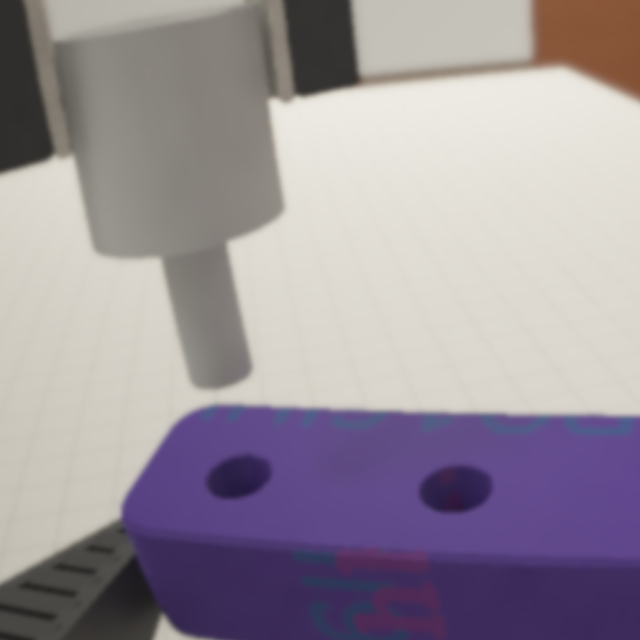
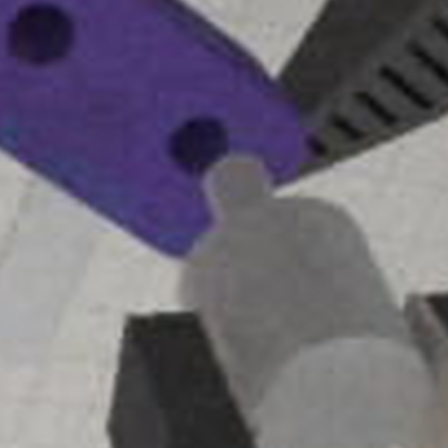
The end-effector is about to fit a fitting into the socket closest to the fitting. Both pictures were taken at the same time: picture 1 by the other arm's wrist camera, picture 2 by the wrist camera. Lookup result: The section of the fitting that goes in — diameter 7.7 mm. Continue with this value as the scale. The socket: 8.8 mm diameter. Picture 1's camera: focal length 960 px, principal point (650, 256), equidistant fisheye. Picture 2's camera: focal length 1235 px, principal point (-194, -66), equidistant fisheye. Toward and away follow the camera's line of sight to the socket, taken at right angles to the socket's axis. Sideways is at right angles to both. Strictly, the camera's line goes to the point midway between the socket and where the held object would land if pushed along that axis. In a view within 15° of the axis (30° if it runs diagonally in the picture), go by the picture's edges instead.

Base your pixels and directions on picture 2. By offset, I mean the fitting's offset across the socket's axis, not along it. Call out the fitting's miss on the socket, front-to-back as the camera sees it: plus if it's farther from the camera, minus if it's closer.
-4.8 mm
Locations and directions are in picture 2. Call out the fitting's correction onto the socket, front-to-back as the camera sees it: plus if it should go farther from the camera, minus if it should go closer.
+4.8 mm
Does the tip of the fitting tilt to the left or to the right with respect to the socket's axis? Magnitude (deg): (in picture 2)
5° right
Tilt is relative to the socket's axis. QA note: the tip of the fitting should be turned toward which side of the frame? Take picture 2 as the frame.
Left
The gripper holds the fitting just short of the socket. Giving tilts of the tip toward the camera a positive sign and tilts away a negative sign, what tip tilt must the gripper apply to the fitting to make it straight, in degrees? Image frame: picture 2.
-4°
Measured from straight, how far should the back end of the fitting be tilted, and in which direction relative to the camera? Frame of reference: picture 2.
4°, toward the camera
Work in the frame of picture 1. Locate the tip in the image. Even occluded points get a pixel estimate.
(221, 375)
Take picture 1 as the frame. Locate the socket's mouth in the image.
(238, 475)
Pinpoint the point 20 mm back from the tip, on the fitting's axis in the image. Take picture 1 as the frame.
(184, 204)
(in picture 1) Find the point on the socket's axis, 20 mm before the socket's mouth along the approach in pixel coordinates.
(198, 339)
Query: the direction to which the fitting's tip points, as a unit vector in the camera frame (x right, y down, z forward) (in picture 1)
[0.05, 0.94, 0.34]
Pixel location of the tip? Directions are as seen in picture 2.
(234, 178)
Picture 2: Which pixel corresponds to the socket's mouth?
(199, 145)
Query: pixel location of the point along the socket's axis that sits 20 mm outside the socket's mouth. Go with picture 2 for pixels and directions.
(243, 224)
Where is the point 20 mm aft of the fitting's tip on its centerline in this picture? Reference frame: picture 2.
(277, 287)
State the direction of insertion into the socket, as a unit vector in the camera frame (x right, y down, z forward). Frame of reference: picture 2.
[0.01, -0.32, 0.95]
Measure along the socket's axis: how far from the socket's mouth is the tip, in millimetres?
17.5 mm
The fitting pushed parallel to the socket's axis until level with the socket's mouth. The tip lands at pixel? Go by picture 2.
(195, 112)
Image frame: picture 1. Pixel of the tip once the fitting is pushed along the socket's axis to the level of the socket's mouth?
(257, 495)
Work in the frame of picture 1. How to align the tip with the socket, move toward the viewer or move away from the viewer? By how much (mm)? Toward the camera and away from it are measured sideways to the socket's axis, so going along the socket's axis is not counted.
4.9 mm away
